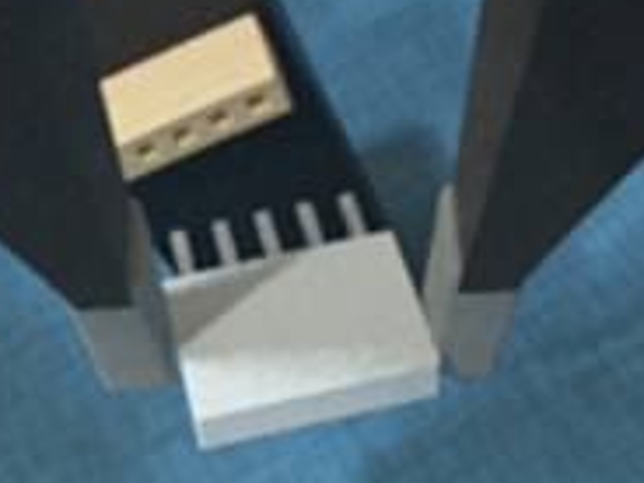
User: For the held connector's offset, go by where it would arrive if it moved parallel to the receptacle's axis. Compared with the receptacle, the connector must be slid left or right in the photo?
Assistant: Left

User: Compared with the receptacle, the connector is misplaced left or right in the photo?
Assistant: Right

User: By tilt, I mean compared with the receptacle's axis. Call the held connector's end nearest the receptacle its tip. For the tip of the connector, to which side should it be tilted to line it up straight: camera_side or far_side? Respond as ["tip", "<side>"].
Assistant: ["tip", "camera_side"]

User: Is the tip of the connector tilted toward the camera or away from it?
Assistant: away

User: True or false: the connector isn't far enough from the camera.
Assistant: False

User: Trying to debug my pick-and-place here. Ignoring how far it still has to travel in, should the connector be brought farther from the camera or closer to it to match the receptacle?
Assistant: Closer

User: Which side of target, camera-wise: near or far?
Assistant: Far.

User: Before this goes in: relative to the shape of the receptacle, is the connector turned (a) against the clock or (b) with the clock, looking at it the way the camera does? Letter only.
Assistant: b

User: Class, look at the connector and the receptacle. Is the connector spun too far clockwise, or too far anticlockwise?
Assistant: clockwise

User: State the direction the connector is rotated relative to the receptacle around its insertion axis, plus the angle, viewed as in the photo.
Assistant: clockwise, 16.3°
